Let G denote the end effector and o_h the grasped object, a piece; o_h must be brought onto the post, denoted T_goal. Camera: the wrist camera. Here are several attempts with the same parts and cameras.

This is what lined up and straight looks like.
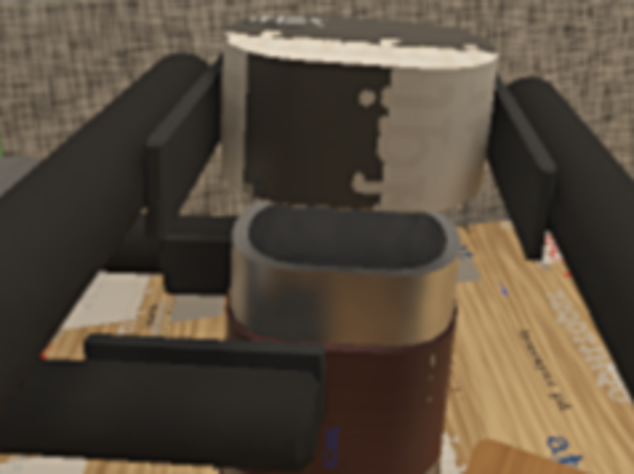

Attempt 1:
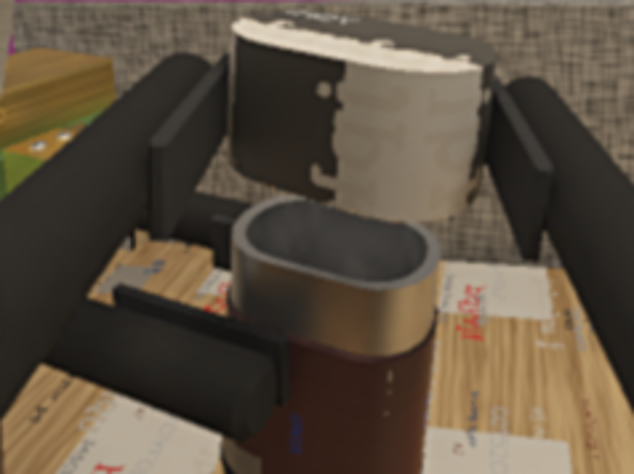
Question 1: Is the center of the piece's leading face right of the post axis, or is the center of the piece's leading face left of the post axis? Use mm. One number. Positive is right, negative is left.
1.9

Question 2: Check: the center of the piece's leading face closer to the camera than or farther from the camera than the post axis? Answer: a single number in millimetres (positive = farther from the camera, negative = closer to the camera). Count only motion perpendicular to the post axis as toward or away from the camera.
-7.3

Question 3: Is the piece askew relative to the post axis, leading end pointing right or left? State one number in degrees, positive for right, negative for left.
-1
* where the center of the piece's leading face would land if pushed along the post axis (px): [345, 260]

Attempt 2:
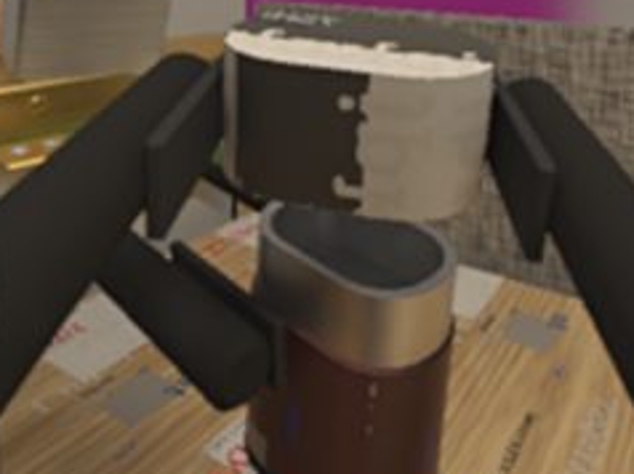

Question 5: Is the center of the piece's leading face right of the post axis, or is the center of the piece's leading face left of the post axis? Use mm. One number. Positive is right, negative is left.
-1.2

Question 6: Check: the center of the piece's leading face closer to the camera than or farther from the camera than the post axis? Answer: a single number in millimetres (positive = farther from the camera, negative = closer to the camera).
-4.1

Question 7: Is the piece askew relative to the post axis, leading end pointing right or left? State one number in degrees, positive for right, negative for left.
1
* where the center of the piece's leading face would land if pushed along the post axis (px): [347, 247]

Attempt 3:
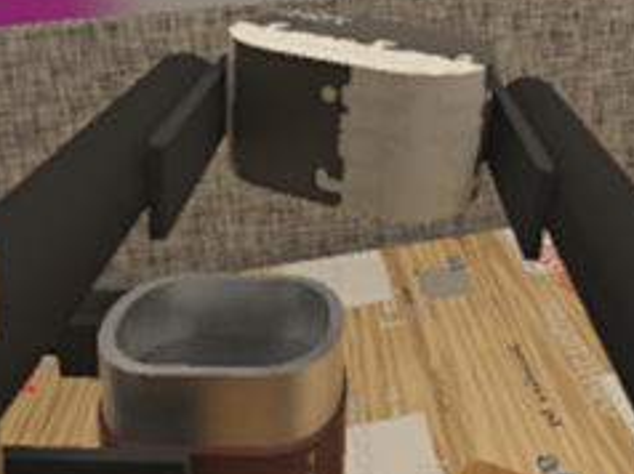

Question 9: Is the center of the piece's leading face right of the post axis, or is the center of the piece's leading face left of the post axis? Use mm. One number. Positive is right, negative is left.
20.7

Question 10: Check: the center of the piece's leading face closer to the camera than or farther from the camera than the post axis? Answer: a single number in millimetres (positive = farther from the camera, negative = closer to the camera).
4.7

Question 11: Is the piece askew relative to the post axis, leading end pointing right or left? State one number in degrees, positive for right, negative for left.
-2
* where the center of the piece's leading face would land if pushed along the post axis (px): [349, 292]

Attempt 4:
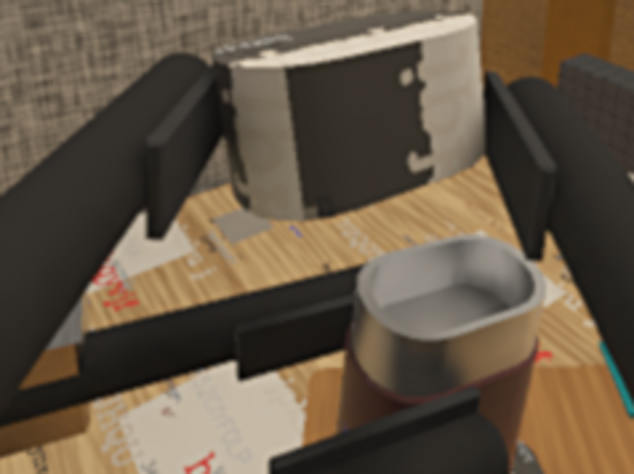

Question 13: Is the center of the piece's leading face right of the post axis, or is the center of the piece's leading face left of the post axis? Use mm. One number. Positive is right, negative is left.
-19.0

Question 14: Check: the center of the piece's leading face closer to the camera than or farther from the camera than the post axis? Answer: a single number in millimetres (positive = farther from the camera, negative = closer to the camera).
-12.3

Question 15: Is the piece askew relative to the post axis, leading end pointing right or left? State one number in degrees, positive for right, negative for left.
13
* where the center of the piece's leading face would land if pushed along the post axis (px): [347, 307]

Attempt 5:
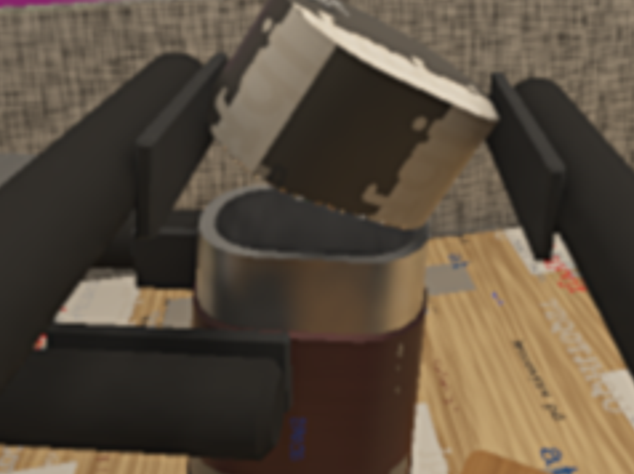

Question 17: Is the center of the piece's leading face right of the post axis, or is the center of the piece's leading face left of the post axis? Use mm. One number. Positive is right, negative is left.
0.1

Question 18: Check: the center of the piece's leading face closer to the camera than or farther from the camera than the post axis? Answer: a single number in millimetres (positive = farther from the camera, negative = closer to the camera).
-0.1

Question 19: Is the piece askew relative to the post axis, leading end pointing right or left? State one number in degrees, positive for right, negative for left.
-28
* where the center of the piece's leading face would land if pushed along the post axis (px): [318, 219]

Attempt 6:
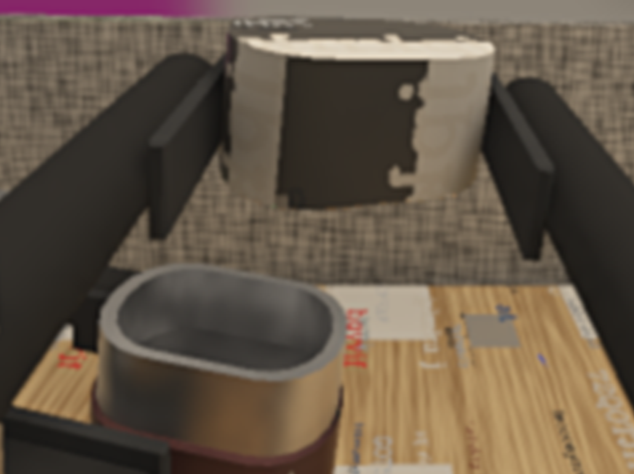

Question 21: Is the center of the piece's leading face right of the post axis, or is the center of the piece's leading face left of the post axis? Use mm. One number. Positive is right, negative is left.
17.4

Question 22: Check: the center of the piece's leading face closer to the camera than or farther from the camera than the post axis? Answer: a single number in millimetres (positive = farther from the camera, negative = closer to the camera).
6.6

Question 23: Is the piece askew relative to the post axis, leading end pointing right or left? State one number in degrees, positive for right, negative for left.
1
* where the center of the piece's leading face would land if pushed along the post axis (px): [335, 295]

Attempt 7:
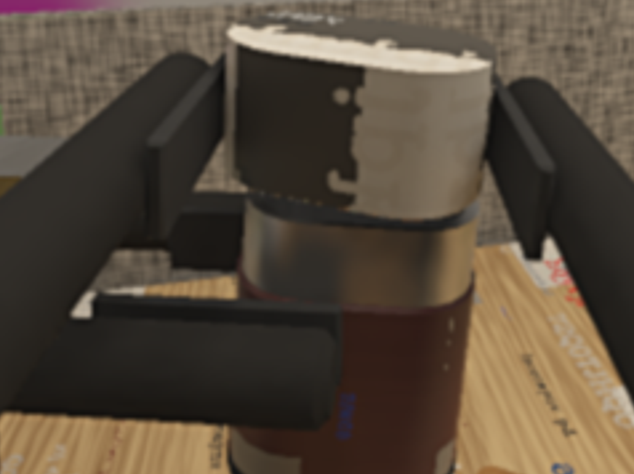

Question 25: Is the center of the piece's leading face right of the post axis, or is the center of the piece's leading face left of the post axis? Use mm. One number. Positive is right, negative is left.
-2.2

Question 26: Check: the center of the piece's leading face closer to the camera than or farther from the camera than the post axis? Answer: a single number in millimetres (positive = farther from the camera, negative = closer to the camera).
0.7

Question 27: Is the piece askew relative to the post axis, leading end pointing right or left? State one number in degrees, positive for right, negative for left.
0
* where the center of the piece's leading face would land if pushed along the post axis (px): [351, 190]
